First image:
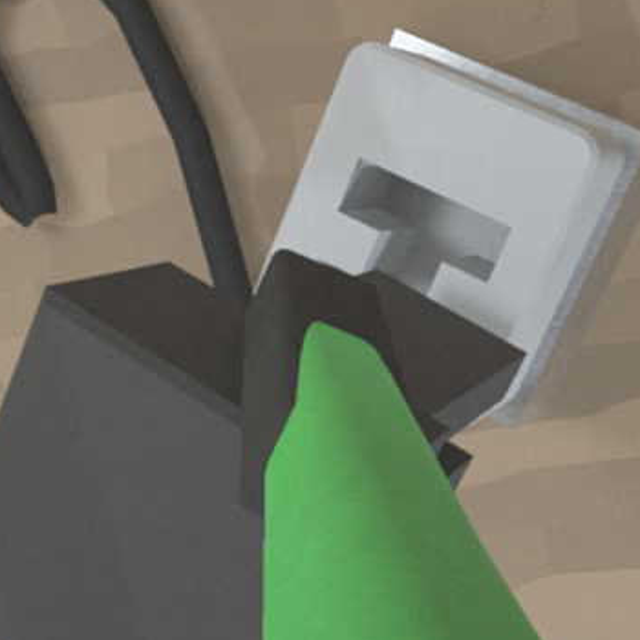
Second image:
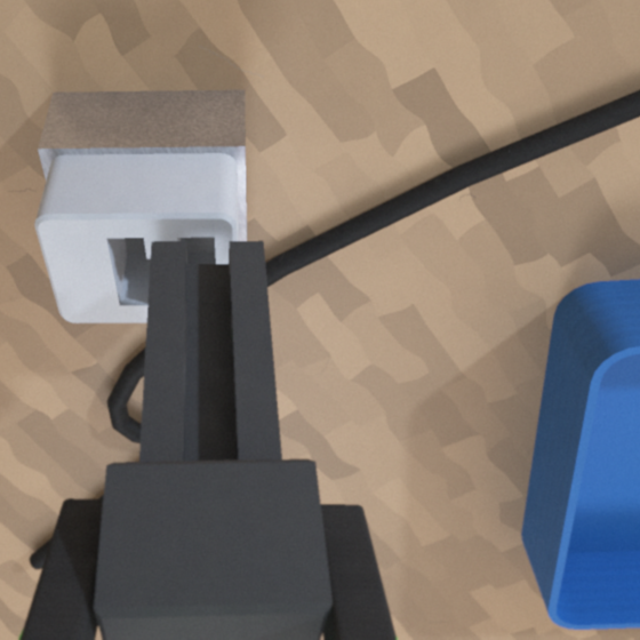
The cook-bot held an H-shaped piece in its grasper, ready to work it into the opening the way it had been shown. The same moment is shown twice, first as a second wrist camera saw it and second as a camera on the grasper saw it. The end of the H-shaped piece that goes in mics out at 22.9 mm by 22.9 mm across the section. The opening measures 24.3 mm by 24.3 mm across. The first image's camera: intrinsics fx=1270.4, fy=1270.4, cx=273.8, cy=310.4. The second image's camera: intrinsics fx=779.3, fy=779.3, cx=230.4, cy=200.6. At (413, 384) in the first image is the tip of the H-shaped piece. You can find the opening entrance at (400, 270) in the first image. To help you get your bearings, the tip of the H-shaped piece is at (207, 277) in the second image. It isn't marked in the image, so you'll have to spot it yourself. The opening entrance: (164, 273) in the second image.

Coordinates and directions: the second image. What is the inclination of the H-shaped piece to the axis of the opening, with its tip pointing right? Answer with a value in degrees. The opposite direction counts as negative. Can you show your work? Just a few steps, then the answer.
Tip at (207, 277)
50 mm back along its center line: (210, 504)
If it were straight, that would be at (197, 504)
The difference has a component of 13.0 px right
At about 5.94 px/mm, that's 13.0 / 5.94 = 2.2 mm
Its tail end leans asin(2.2 / 50) = 3° that way, so its tip points left
Final answer: -3

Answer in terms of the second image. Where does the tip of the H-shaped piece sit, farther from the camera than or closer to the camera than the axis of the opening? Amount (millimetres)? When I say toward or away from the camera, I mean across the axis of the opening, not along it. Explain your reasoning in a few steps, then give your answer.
The second image: tip at (207, 277), opening at (164, 273)
The first image: tip at (413, 384), opening at (400, 270)
Let g be the gap along the axis, d the offset away from the second image's camera, and s the offset to the right in the second image
s ≈ 9.5 mm
In the second image it looks 0.2 mm out along the axis: 0.76 g + 0.65 d - 0.02 s = 0.2
In the first image it looks 15.2 mm across the axis (down is positive): -0.68 d + 0.73 s = 15.2
Solving: g = 10.9 mm, d = -12.2 mm
Final answer: 12.2 mm closer

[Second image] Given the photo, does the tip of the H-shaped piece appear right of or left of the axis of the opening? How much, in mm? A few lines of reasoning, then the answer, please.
Tip at (207, 277), opening at (164, 273)
Gap along the axis ≈ 10.8 mm
Pushed straight in, it lands at (208, 240)
Its miss has a component of 41.6 px right
Scale that way ≈ 4.36 px/mm
Offset = 41.6 / 4.36 = 9.5 mm
Final answer: 9.5 mm right

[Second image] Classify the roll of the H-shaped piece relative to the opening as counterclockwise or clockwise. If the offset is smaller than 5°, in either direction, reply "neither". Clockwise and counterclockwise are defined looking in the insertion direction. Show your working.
Across its tip, its midline runs from (153, 278) to (260, 277)
Matched to the opening, that would run from (153, 279) to (260, 275)
So it's rolled about 3° clockwise
Final answer: neither

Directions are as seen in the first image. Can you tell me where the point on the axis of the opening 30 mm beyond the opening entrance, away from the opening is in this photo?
(319, 287)

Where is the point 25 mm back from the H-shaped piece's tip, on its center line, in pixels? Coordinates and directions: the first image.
(341, 424)

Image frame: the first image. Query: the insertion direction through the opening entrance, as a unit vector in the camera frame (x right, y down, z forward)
[0.42, -0.10, 0.90]

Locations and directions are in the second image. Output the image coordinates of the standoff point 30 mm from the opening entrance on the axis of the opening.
(154, 383)

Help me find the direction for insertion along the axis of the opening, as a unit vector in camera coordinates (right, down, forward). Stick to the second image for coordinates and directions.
[0.01, -0.69, 0.72]

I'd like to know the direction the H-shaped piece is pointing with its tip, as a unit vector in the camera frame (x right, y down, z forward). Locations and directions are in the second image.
[-0.03, -0.69, 0.72]

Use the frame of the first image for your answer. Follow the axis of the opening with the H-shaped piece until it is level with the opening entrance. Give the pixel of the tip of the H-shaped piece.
(438, 372)
